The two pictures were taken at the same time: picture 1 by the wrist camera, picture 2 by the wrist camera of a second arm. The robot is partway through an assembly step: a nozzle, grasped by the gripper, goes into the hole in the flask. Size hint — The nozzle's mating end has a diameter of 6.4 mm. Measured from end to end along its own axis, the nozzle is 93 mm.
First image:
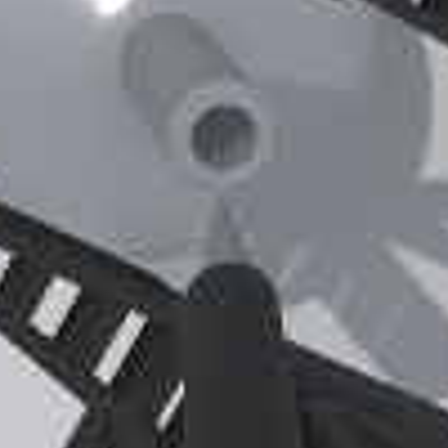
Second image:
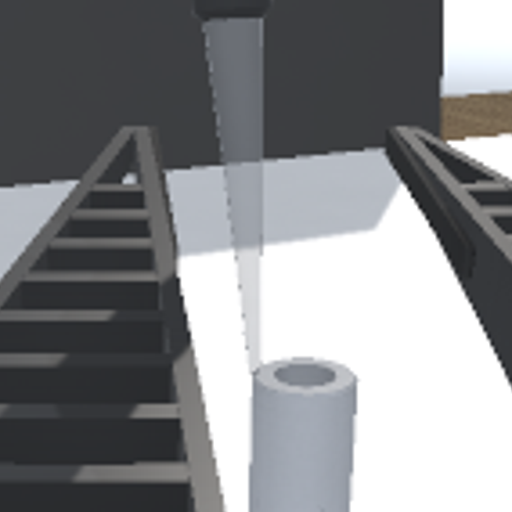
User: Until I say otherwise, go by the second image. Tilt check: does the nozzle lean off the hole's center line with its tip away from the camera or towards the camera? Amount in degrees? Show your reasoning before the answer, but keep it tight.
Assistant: If it were straight, the nozzle would be seen about 68° from end-on
It's seen about 77° from end-on
Its rear end leans 77 - 68 = 9° away from the camera, so its tip points towards the camera
So: 9° towards

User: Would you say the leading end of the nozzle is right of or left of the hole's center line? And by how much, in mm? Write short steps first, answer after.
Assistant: Tip at [254, 371], hole at [305, 375]
Gap along the axis ≈ 1.8 mm
Pushed straight in, it lands at [254, 387]
Its miss has a component of 50.6 px left
Scale that way ≈ 8.97 px/mm
Offset = 50.6 / 8.97 = 5.6 mm
So: 5.6 mm left

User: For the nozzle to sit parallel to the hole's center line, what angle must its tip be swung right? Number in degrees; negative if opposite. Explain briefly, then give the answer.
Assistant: Tip at [254, 371]
30 mm back along its center line: [238, 96]
If it were straight, that would be at [257, 98]
The difference has a component of 20.8 px left
At about 9.5 px/mm, that's 20.8 / 9.5 = 2.2 mm
Its rear end leans asin(2.2 / 30) = 4° that way, so its tip points right
So: -4

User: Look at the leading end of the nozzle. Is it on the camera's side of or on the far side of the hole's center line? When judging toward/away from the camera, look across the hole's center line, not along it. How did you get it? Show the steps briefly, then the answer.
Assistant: The second image: tip at [254, 371], hole at [305, 375]
The first image: tip at [220, 204], hole at [223, 137]
Let g be the gap along the axis, d the offset away from the second image's camera, and s the offset to the right in the second image
s ≈ -5.6 mm
In the second image it looks 0.2 mm out along the axis: 0.93 g + 0.37 d + 0.01 s = 0.2
In the first image it looks 5.5 mm out along the axis: 0.3 g - 0.93 d - 0.22 s = 5.5
Solving: g = 1.9 mm, d = -4.0 mm
So: camera's side
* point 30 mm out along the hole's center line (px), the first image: [282, 213]
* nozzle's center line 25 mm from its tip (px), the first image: [226, 266]
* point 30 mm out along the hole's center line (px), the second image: [311, 110]
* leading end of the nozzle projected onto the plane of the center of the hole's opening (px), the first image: [217, 200]

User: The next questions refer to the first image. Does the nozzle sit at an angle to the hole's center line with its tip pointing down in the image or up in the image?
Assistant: down

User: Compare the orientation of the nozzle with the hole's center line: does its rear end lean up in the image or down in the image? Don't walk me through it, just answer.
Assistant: up
